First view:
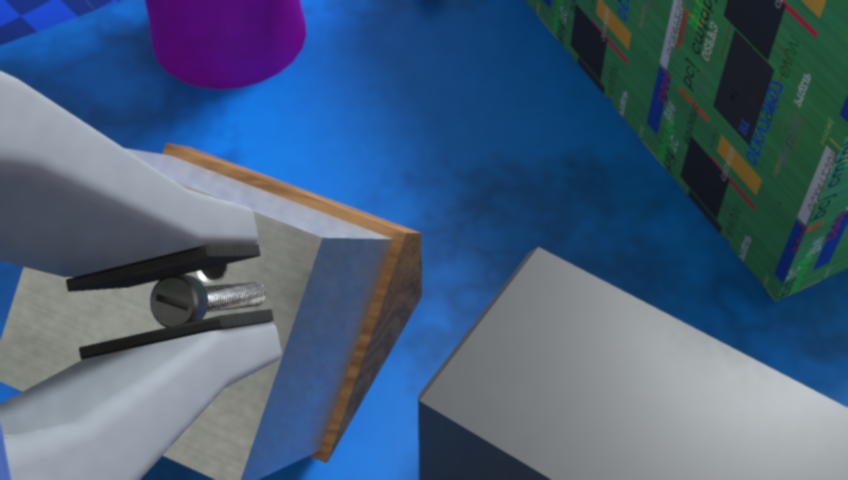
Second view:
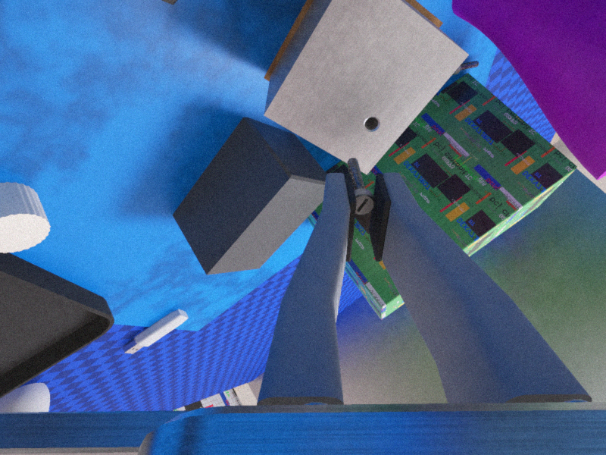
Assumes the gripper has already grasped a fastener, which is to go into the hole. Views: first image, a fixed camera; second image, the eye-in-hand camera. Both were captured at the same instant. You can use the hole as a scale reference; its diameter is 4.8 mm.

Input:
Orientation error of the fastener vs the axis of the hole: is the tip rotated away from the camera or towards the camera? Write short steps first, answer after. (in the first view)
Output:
If it were straight, the fastener would be seen about 24° from end-on
It's seen about 26° from end-on
Its rear end leans 26 - 24 = 2° away from the camera, so its tip points towards the camera
=> towards

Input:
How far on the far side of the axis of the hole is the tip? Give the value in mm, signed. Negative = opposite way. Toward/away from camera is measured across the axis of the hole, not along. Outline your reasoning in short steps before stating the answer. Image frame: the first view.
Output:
The first view: tip at (255, 294), hole at (211, 266)
The second view: tip at (352, 162), hole at (371, 124)
Let g be the gap along the axis, d the offset away from the first view's camera, and s the offset downward in the first view
s ≈ 5.1 mm
In the first view it looks -6.9 mm out along the axis: 0.44 g + 0.9 d - 0.03 s = -6.9
In the second view it looks 10.0 mm out along the axis: 0.45 g - 0.76 d - 0.47 s = 10.0
Solving: g = 8.2 mm, d = -11.5 mm
=> -11.5
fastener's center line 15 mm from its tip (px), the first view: (212, 298)
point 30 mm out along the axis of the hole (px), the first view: (120, 269)
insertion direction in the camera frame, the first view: [0.27, 0.01, 0.96]
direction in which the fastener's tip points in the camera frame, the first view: [0.30, 0.00, 0.95]
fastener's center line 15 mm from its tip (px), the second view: (357, 184)
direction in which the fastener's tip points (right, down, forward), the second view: [-0.01, -0.62, 0.79]
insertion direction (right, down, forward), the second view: [-0.01, -0.64, 0.77]
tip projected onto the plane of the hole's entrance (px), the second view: (350, 151)
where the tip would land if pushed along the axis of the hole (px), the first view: (275, 292)

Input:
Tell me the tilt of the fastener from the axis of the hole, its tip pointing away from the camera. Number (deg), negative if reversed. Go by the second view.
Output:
+1

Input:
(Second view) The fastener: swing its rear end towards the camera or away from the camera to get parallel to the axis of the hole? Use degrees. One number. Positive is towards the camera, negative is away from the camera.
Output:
-1
